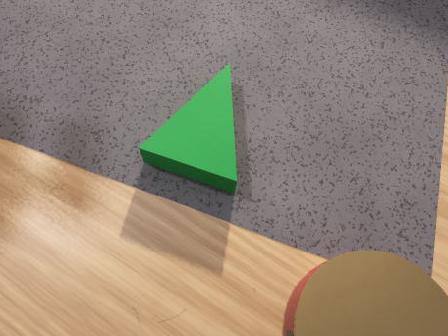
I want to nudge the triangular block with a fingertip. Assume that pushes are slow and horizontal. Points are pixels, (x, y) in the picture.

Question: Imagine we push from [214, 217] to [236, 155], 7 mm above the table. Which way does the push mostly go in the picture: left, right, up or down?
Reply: up

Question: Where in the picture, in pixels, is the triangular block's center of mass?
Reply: [202, 134]

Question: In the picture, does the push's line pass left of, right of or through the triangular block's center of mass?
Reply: Right of it

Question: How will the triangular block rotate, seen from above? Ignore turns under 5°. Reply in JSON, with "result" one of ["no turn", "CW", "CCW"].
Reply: {"result": "CCW"}
